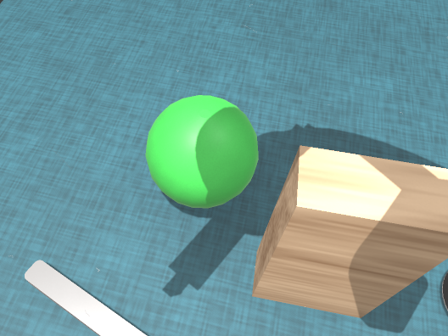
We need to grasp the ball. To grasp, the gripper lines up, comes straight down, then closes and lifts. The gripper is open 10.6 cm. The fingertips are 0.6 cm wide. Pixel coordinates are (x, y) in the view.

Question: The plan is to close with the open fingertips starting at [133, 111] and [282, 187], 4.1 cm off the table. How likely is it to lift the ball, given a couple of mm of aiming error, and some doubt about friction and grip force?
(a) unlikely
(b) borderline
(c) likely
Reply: c
